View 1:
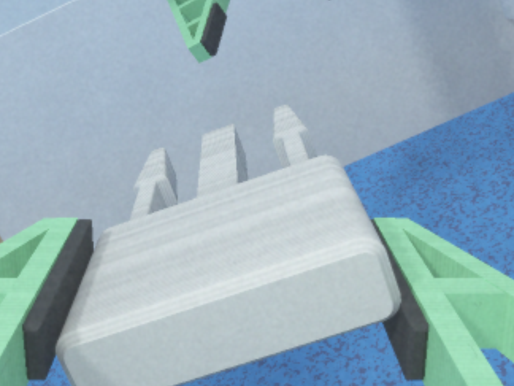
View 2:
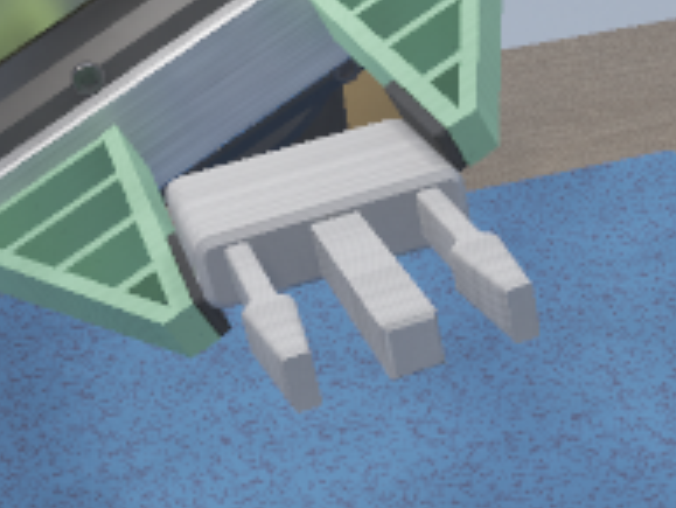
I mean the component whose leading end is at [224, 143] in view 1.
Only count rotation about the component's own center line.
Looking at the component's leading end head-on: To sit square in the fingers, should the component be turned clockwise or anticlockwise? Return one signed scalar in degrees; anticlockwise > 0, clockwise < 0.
20
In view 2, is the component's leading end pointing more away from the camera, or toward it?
toward
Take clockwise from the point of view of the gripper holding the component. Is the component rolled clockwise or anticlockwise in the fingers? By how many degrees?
anticlockwise, 20°
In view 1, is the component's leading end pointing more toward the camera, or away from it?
away
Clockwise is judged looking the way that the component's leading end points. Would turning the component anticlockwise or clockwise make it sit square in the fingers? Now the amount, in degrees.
clockwise, 20°
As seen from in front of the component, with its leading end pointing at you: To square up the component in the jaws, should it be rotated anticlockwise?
yes
